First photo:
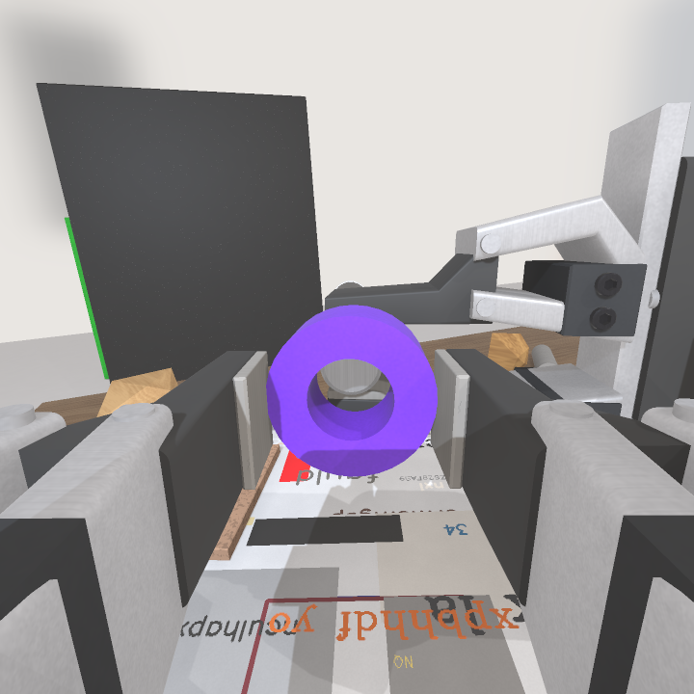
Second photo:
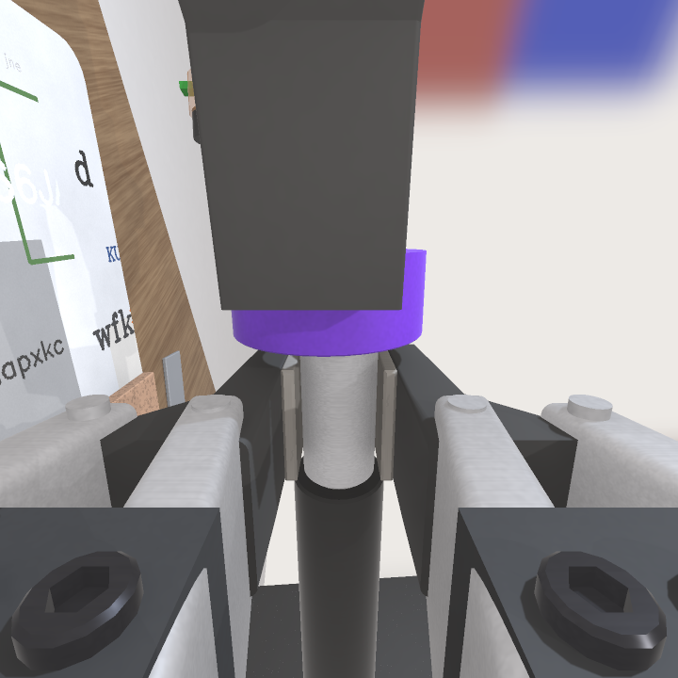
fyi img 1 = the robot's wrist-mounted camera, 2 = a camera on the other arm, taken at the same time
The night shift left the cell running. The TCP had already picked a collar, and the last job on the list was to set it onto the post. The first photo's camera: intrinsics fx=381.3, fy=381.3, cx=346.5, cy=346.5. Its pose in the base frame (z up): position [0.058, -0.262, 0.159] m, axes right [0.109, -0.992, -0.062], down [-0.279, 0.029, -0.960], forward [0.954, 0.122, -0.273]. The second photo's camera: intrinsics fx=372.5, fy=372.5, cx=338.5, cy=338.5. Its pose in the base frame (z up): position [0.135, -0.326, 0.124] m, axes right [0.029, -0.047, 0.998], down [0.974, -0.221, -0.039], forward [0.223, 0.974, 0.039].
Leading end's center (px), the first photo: (353, 377)
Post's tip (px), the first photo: (351, 367)
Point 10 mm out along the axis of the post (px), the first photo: (351, 380)
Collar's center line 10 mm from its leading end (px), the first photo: (351, 391)
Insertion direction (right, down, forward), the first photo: [0.01, -0.25, 0.97]
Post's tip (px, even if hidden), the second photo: (339, 335)
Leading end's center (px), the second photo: (328, 329)
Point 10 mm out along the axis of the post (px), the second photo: (339, 287)
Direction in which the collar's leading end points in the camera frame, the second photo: [0.01, 0.97, 0.26]
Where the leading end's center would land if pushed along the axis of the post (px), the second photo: (328, 336)
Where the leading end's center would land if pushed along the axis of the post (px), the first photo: (353, 375)
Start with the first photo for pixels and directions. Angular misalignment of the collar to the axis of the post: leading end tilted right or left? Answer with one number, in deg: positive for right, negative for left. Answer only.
4
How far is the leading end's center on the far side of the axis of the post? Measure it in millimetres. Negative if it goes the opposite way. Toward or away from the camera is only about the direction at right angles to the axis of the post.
2.2
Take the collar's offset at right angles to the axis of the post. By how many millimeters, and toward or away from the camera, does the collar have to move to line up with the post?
2.2 mm toward the camera.
